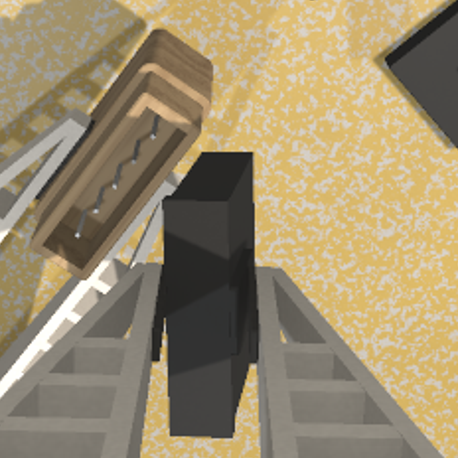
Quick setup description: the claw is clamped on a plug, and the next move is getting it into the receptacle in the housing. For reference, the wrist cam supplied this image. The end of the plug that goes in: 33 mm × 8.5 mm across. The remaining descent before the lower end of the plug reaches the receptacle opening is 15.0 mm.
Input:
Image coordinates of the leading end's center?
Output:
[229, 247]
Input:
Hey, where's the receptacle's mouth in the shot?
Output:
[113, 190]
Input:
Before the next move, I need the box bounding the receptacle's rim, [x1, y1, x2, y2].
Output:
[41, 106, 187, 270]
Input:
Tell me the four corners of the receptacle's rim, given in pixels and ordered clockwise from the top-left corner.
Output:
[146, 106], [187, 134], [82, 270], [41, 245]
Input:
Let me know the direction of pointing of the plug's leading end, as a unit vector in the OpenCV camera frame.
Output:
[0.11, -0.16, 0.98]
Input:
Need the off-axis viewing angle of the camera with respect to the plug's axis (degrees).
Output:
22°
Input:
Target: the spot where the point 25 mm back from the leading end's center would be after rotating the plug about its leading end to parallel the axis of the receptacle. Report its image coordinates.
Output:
[229, 331]
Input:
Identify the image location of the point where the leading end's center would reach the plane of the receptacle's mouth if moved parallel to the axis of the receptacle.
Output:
[230, 208]
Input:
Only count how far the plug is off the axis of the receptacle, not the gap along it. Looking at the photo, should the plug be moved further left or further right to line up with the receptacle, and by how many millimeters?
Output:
Further left, 21.2 mm
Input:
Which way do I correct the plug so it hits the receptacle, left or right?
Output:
left
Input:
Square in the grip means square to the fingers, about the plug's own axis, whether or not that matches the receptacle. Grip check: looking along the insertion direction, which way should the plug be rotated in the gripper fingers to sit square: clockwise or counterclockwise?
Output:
Clockwise
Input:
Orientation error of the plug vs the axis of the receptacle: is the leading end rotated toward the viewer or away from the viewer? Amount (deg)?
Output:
Away, 7°
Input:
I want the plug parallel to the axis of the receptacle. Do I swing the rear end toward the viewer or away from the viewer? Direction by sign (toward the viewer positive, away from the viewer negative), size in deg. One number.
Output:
-7
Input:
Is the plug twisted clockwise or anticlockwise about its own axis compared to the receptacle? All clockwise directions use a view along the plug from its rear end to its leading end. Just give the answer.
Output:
Anticlockwise
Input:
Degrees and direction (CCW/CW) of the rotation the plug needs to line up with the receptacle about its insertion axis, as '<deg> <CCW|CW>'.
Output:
38 CW
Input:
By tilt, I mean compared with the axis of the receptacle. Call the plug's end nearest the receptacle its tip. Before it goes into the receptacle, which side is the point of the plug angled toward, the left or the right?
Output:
It's angled toward the right.
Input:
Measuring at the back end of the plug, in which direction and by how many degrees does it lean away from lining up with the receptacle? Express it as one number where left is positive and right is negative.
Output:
+10°
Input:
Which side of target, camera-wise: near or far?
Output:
Far.
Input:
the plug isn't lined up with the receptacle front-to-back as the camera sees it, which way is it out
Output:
back, away from the camera
